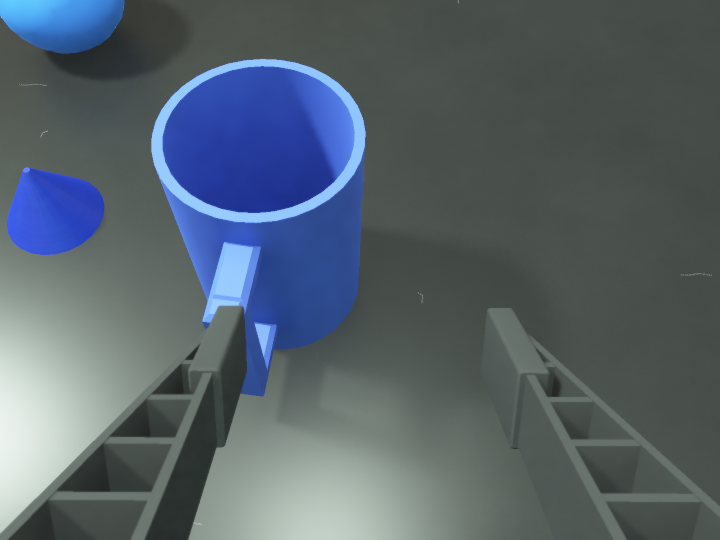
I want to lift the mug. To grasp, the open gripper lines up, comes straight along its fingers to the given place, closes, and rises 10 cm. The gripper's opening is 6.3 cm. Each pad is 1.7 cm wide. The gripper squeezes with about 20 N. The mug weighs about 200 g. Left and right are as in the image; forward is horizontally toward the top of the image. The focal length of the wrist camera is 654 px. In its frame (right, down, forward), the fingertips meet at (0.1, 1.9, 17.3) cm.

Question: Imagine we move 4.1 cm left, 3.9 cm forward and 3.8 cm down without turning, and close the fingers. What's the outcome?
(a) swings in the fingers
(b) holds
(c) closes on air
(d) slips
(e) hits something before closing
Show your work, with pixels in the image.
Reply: Open fingertips: (148, 278) and (332, 280)
Their height above the table: 6.4 cm
Way in: clear.
The fingers overlap it by 3.3 cm from their tips.
Width at the pads: 2.6 cm
Once gripped, the pads press on it head-on.
Weight: about 200 g
Center of mass: (271, 240)
The pads can hold that.
Answer: b
